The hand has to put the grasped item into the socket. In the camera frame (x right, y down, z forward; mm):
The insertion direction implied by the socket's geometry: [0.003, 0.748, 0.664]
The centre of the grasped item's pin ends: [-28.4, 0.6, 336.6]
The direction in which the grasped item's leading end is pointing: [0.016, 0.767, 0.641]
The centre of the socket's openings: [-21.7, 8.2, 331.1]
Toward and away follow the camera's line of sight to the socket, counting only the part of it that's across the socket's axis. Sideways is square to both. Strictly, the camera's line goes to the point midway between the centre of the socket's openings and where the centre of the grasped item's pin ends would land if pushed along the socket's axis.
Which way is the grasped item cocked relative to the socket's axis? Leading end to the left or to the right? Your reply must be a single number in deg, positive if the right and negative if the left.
1
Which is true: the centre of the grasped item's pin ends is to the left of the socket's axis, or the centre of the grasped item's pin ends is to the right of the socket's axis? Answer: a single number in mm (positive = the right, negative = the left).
-5.7
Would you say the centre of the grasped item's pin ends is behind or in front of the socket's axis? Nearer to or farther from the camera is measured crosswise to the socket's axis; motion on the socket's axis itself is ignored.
Behind
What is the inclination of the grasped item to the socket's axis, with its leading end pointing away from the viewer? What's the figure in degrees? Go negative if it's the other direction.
-2
